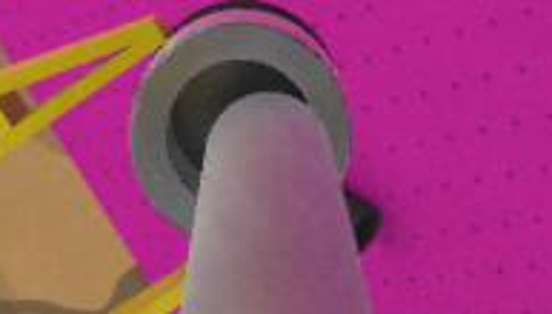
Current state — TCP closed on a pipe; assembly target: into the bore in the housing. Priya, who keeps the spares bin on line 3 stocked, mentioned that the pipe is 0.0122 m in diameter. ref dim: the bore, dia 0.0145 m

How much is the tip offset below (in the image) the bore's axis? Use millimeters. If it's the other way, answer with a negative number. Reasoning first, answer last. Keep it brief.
Tip at (268, 155), bore at (240, 134)
Gap along the axis ≈ 0.1 mm
Pushed straight in, it lands at (268, 155)
Its miss has a component of 20.5 px down in the image
Scale that way ≈ 10.49 px/mm
Offset = 20.5 / 10.49 = 2.0 mm
=> +2.0

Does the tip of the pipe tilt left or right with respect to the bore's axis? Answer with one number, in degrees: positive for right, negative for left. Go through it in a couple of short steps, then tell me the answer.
Tip at (268, 155)
50 mm back along its center line: (274, 294)
If it were straight, that would be at (274, 294)
The difference has a component of 0.0 px left
At about 14.97 px/mm, that's 0.0 / 14.97 = 0.0 mm
Its tail end leans asin(0.0 / 50) = 0° that way
=> 0
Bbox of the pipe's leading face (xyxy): [205, 92, 331, 219]
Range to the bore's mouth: 16.7 cm
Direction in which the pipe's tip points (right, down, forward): [-0.01, 0.07, 1.00]
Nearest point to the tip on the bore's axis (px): (240, 135)
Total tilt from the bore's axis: 0°
